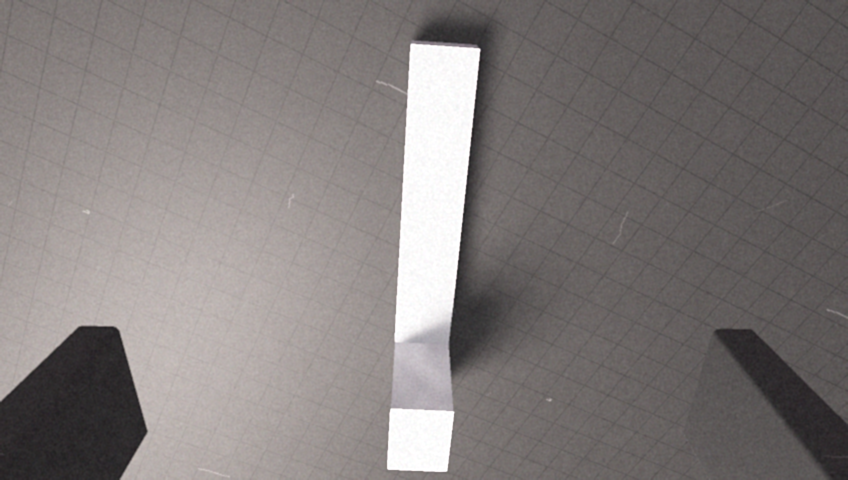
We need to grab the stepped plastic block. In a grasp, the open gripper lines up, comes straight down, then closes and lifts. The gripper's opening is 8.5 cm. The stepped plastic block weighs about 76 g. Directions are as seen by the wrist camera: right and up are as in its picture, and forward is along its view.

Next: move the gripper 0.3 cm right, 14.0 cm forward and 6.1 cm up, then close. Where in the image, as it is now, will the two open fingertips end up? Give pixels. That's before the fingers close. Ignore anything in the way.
(321, 140) and (533, 142)

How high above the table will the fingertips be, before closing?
0.7 cm

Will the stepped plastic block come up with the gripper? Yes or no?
Yes

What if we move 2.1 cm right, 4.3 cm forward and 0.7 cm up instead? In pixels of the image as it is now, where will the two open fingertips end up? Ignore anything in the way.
(324, 305) and (697, 306)

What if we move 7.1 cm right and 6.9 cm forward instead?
(522, 318) and (830, 320)

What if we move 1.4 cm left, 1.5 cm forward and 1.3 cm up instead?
(103, 285) and (580, 288)

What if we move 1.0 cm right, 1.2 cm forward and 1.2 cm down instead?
(231, 431) and (721, 433)

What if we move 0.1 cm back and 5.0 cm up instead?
(128, 50) and (696, 55)
